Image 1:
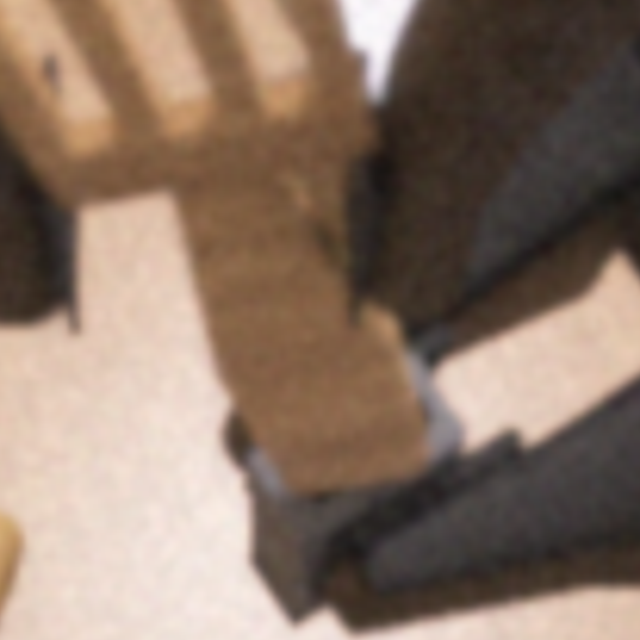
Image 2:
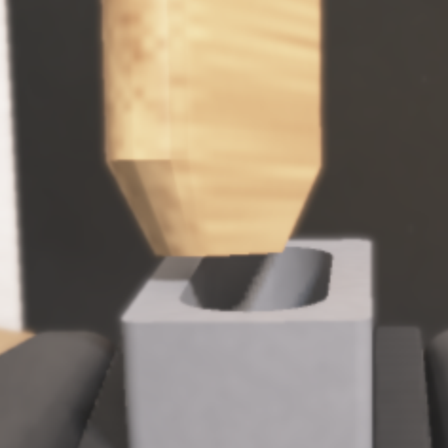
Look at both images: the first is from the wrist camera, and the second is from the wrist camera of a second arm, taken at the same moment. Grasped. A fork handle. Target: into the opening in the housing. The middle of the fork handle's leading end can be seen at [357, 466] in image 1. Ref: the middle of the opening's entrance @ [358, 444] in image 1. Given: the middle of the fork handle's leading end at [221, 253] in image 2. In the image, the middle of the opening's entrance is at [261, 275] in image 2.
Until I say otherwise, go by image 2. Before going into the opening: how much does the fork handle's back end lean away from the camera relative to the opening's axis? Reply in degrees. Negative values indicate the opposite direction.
8
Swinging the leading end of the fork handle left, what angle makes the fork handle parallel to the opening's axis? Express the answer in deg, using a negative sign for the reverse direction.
-1
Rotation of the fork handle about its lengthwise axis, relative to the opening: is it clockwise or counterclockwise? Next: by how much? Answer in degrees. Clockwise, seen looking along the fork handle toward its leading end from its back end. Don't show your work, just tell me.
Clockwise, 24°
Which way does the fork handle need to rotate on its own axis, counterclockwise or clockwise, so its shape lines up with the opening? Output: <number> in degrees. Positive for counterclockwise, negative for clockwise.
24
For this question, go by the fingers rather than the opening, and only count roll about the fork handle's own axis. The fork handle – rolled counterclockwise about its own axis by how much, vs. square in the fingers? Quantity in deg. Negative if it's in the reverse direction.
7
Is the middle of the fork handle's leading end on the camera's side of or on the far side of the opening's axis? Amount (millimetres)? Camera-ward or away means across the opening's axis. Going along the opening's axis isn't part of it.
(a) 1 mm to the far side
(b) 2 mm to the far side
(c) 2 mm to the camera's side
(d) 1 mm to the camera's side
b
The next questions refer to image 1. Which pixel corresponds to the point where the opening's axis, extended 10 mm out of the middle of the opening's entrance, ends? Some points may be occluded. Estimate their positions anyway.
[363, 416]
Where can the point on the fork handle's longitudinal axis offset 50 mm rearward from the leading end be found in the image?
[304, 350]
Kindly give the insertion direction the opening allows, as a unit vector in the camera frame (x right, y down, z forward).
[0.00, 0.32, 0.95]
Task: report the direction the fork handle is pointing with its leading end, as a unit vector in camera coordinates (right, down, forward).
[0.13, 0.25, 0.96]
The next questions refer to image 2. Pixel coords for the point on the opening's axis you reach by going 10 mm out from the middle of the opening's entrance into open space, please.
[255, 44]
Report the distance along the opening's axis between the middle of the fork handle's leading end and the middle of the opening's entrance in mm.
1 mm
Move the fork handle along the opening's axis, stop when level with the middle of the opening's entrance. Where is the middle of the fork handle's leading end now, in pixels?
[222, 269]
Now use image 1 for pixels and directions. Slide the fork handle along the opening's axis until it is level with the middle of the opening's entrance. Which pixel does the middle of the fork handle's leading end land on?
[357, 468]
